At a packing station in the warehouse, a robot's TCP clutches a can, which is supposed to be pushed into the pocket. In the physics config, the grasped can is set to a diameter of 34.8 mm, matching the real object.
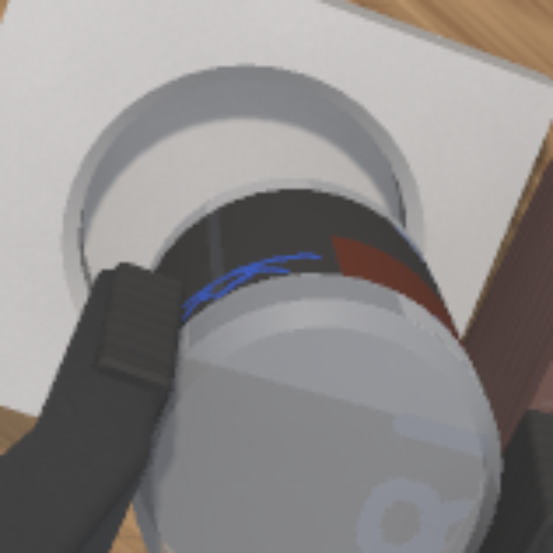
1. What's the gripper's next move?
Move the can 3.5 mm left and 6.0 mm towards the camera. Then push it straight in.
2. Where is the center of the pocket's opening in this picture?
[244, 244]
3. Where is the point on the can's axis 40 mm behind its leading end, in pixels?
[313, 456]
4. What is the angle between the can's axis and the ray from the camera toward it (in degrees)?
20°
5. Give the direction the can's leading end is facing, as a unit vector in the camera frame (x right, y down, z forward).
[-0.08, -0.25, 0.97]
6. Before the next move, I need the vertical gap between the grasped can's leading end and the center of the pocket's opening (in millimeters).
12.3 mm
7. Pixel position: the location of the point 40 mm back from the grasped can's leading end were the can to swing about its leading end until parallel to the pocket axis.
[315, 449]
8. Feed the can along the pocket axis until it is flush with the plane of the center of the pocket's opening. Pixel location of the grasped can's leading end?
[281, 285]
